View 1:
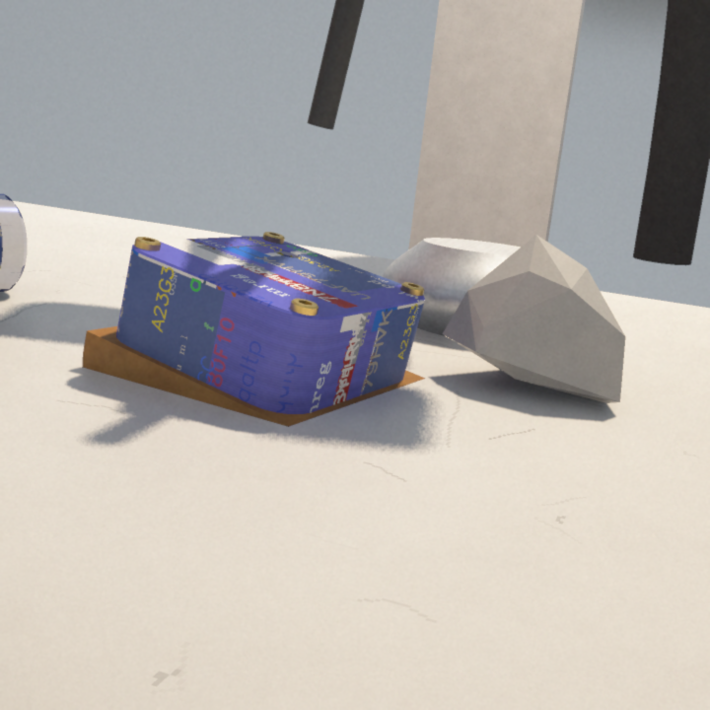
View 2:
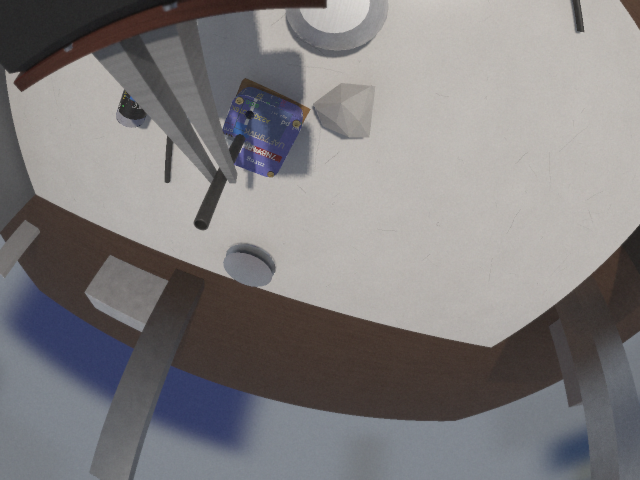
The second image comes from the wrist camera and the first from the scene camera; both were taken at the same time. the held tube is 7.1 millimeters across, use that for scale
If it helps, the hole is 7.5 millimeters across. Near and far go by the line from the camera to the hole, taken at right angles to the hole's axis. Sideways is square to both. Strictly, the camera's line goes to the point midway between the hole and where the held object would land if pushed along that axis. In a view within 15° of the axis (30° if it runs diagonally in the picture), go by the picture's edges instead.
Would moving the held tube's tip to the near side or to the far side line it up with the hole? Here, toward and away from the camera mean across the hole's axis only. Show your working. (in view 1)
View 1: tip at [320, 126], hole at [287, 253]
View 2: tip at [240, 138], hole at [249, 115]
Let g be the gap along the axis, d the offset away from view 1's camera, and s the offset to the right in view 1
s ≈ 1.1 mm
In view 1 it looks 34.6 mm out along the axis: 0.98 g + 0.2 d = 34.6
In view 2 it looks 16.7 mm out along the axis: 0.42 g - 0.68 d - 0.6 s = 16.7
Solving: g = 36.0 mm, d = -3.3 mm
Answer: far side
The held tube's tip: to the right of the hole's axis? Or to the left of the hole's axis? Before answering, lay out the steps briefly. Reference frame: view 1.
Tip at [320, 126], hole at [287, 253]
Gap along the axis ≈ 36.0 mm
Pushed straight in, it lands at [290, 256]
Its miss has a component of 4.0 px right
Scale that way ≈ 3.63 px/mm
Offset = 4.0 / 3.63 = 1.1 mm
Answer: right
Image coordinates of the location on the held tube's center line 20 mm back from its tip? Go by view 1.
[338, 49]
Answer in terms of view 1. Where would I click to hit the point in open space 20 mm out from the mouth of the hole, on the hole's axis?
[303, 183]
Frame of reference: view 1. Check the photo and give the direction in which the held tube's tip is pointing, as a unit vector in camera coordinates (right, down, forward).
[-0.25, 0.92, 0.29]
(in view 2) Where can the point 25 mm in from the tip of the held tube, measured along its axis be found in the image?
[230, 158]
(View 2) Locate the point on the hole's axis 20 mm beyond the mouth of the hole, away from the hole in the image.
[243, 125]
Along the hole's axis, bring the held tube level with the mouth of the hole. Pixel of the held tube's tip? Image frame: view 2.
[251, 118]
